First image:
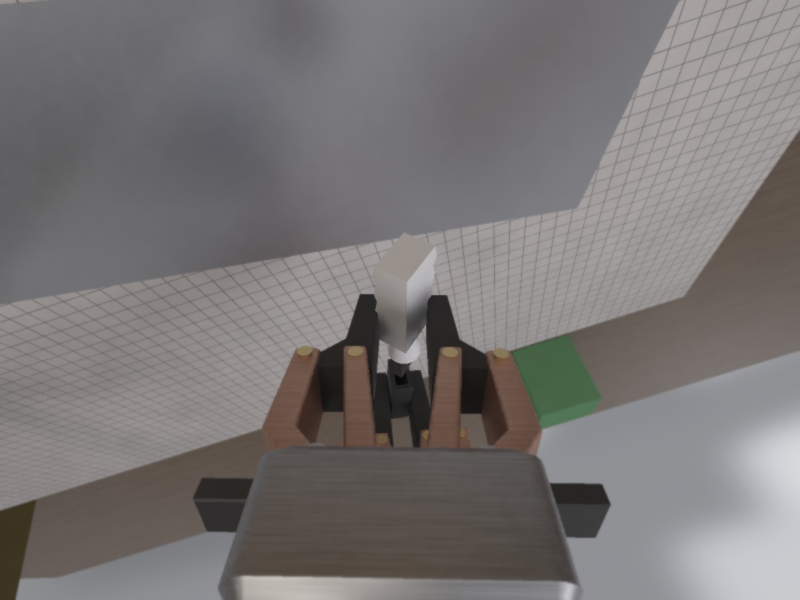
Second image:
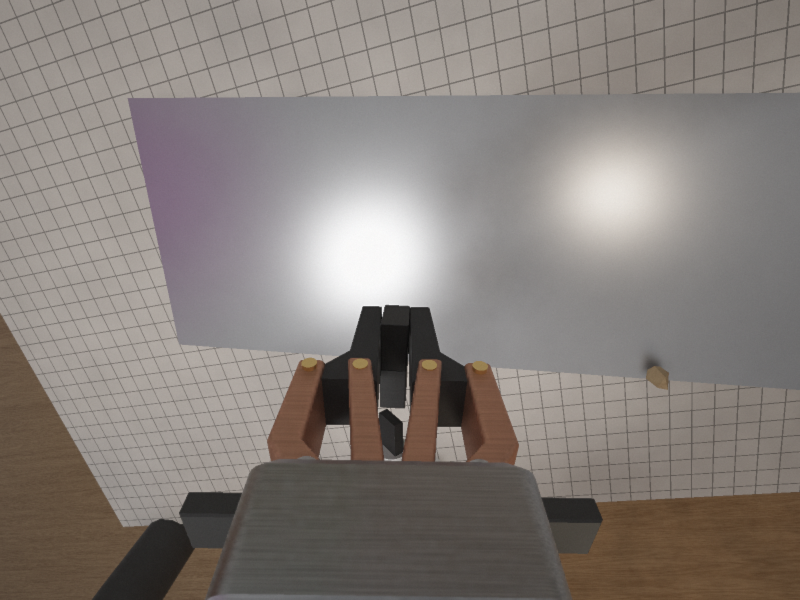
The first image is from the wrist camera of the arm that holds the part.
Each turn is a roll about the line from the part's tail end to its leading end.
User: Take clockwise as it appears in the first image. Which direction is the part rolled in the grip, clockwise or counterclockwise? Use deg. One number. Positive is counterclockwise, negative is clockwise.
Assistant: -31
